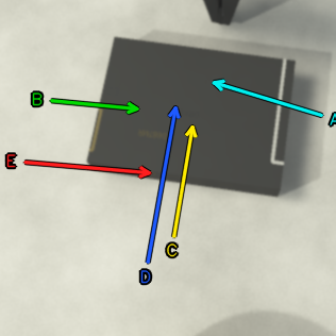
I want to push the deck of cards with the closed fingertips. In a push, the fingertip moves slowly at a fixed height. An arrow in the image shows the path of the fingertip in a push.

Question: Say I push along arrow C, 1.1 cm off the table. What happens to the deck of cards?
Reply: It slides along with almost no turn.
